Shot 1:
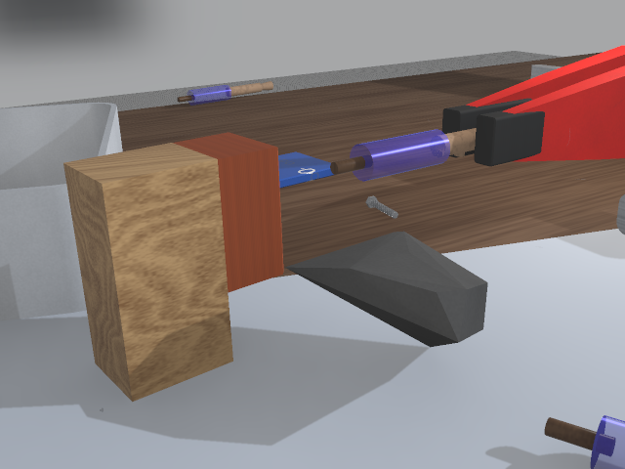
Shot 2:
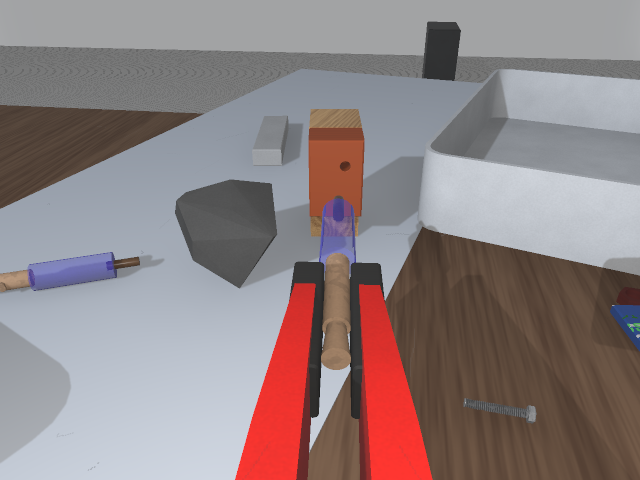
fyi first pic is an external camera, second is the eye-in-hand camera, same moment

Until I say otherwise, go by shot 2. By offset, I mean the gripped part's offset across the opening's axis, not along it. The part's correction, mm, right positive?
3.8 mm

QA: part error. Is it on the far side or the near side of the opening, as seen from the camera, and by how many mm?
Far side, 2.2 mm

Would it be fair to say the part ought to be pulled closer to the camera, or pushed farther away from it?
pulled

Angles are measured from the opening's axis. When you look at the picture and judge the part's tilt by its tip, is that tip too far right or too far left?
The tip is too far right.

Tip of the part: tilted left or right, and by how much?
Right by 2°

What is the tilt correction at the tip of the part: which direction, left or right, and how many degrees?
Left, 2°
